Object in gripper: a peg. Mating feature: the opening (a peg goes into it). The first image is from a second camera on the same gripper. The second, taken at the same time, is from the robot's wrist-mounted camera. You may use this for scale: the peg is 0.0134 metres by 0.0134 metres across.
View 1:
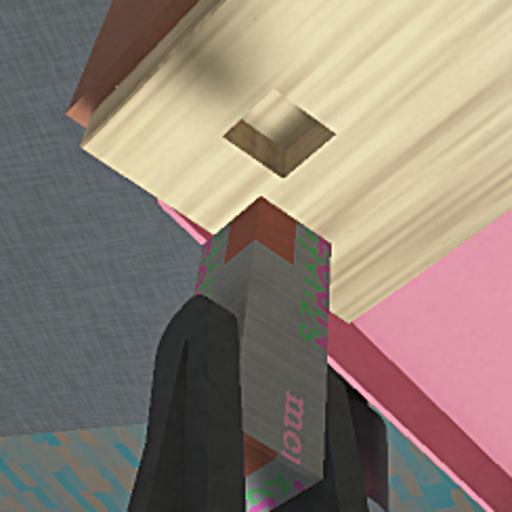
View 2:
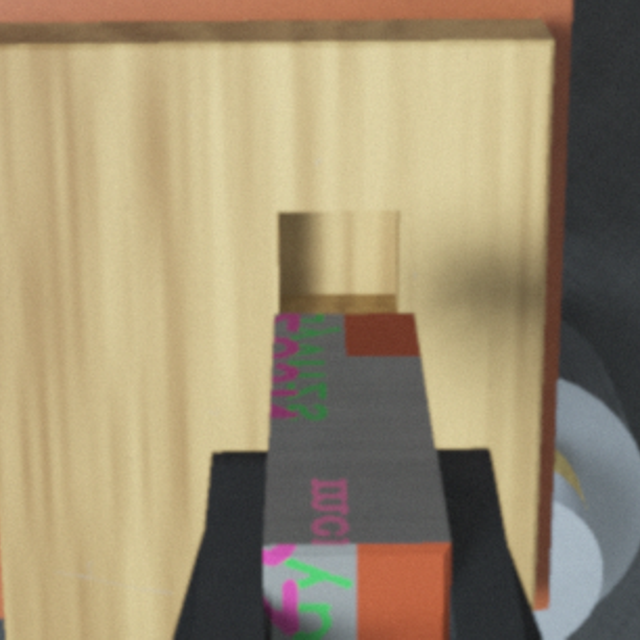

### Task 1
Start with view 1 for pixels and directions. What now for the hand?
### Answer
It's lined up and straight, so push it straight in.

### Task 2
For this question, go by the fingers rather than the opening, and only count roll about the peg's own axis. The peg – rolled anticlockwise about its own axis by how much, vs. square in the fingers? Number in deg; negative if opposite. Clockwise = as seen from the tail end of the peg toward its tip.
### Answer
0
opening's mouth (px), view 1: (278, 135)
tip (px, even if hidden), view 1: (266, 241)
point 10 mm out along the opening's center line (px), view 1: (274, 173)
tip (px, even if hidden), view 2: (344, 374)
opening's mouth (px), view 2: (338, 267)
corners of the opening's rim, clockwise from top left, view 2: (276, 211), (400, 210), (399, 323), (278, 324)
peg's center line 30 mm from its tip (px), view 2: (353, 556)
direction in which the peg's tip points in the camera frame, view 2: [-0.02, -0.25, 0.97]
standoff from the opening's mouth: 25.3 mm
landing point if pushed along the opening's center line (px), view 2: (338, 267)
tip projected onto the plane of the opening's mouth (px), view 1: (278, 135)
